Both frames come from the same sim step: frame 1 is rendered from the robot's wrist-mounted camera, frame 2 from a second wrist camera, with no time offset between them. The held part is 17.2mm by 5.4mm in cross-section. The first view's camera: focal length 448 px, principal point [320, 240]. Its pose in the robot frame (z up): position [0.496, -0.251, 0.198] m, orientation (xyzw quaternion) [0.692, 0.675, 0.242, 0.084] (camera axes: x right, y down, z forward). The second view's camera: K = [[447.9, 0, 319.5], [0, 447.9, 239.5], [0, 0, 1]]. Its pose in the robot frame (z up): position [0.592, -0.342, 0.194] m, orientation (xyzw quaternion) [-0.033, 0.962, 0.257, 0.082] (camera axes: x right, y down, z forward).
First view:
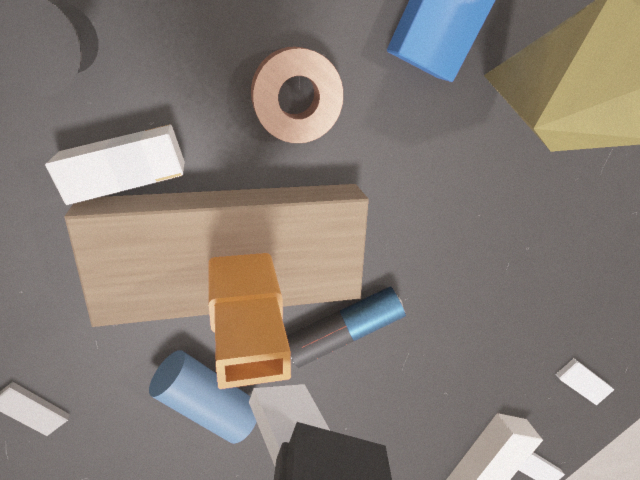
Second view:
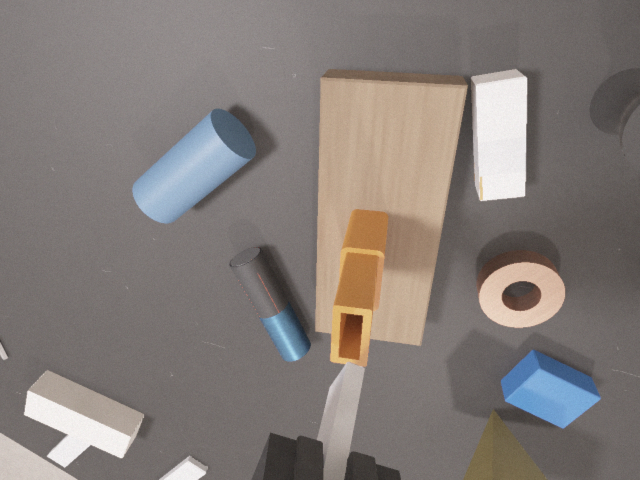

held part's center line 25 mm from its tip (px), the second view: [328, 459]

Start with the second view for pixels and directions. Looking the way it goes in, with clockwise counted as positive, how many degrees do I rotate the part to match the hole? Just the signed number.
-18
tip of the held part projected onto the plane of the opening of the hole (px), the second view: [351, 350]
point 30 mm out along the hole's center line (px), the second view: [336, 414]
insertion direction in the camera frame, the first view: [-0.22, -0.44, 0.87]
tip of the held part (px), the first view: [276, 391]
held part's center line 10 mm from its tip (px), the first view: [288, 416]
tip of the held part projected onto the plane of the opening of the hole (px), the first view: [271, 366]
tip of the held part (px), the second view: [347, 375]
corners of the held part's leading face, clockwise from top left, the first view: [254, 388], [300, 384], [296, 393], [251, 397]
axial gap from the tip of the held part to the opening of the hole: 10.9 mm

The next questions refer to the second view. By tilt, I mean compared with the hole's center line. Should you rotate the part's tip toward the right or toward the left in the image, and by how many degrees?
Toward the left, 2°

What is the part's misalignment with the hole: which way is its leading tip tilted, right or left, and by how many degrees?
Right, 2 degrees

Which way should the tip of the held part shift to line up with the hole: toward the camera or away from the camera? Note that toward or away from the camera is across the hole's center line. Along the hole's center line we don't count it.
toward

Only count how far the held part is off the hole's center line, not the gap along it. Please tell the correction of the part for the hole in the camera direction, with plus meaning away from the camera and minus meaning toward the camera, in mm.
-5.6 mm
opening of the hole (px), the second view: [350, 337]

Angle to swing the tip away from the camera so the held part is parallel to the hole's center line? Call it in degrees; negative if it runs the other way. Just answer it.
+13

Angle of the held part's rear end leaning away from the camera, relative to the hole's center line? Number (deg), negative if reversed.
+13
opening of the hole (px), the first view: [254, 370]
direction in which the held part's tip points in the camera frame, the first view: [-0.43, -0.47, 0.77]
